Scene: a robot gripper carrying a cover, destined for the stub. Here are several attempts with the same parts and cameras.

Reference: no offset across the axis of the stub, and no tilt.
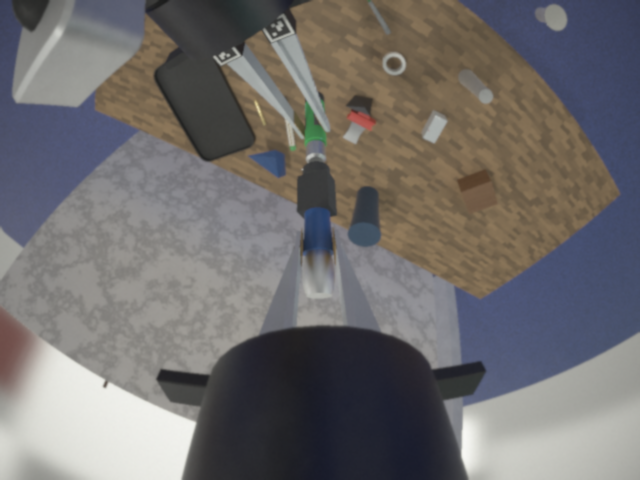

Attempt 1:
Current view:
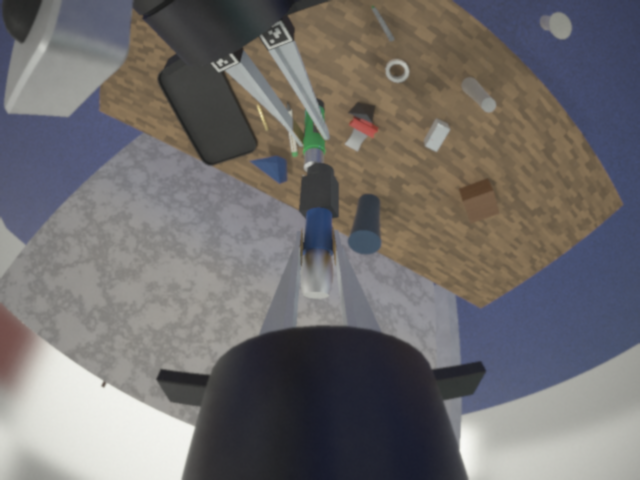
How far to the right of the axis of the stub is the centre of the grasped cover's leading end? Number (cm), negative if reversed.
0.53
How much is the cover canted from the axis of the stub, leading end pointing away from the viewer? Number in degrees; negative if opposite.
1
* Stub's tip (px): [313, 169]
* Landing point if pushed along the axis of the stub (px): [320, 169]

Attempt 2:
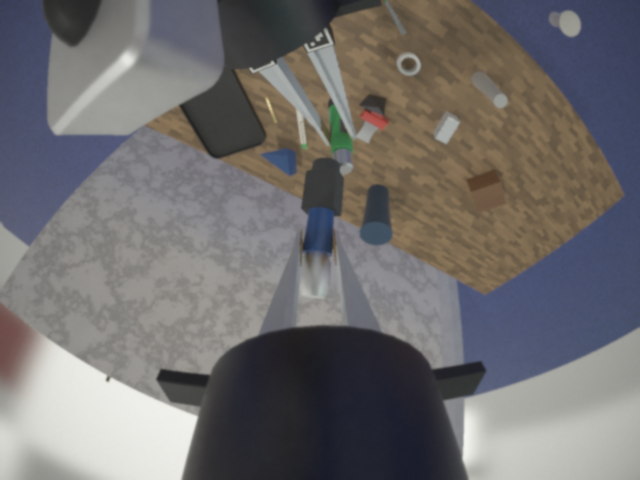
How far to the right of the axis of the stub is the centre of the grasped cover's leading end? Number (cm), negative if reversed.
-1.30
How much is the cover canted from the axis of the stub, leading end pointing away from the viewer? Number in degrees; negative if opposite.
-4
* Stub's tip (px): [343, 170]
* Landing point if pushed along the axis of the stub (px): [326, 163]
